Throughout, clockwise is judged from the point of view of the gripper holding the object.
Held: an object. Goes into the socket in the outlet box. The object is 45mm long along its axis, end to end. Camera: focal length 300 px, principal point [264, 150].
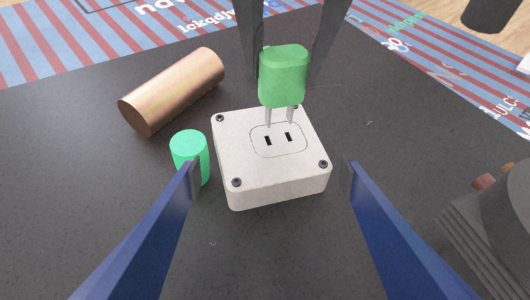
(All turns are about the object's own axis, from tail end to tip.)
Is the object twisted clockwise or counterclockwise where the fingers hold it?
counterclockwise
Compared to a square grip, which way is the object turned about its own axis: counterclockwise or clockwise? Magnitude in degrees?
counterclockwise, 31°
